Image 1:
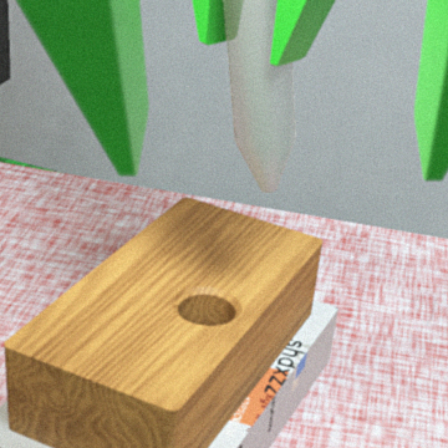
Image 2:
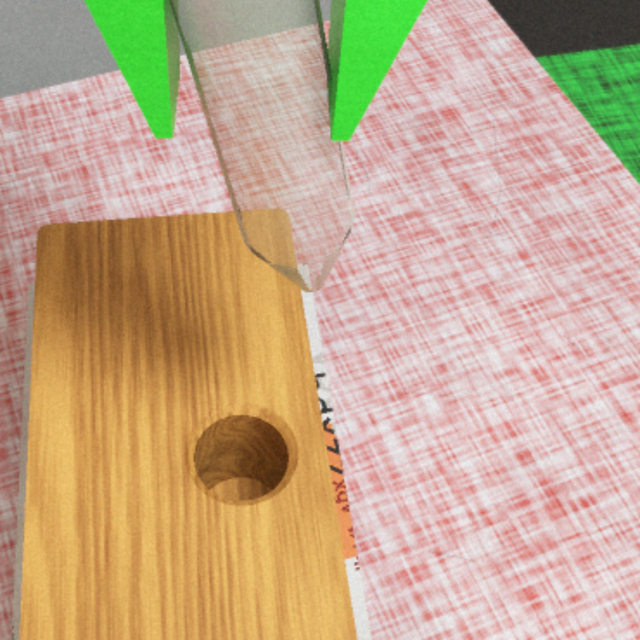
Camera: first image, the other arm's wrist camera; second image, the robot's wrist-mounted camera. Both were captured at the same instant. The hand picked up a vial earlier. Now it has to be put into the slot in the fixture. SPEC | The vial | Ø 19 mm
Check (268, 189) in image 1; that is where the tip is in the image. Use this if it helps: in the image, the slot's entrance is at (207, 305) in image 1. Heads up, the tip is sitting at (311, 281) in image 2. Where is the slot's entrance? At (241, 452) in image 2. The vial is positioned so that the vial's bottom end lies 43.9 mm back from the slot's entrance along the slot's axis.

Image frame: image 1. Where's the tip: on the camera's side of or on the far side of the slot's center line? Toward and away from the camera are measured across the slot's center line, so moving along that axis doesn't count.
far side
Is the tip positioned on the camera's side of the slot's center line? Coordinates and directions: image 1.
no
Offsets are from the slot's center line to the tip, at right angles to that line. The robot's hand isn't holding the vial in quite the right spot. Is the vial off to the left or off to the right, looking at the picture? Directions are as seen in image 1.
It's off to the right.
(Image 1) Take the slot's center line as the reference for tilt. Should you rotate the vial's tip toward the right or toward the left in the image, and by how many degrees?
Toward the left, 10°
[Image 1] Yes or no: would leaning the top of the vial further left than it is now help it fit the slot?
no
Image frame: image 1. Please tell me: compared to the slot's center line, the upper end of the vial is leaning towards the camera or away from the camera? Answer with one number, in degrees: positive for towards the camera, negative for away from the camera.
-6
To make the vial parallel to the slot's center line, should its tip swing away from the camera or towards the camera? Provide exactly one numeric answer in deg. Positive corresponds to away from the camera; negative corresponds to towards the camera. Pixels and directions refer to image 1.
6
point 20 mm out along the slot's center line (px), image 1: (211, 255)
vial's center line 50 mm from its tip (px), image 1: (258, 30)
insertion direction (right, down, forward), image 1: [-0.11, 0.83, 0.54]
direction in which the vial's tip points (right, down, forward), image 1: [0.06, 0.89, 0.45]
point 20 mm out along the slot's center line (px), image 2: (241, 403)
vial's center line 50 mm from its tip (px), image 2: (261, 69)
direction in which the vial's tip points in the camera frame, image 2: [0.19, 0.61, 0.77]
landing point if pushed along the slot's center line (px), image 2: (299, 405)
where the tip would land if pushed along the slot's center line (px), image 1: (255, 304)
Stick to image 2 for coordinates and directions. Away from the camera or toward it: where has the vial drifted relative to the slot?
Away from it
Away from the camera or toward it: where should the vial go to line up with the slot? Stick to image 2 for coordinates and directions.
Toward it
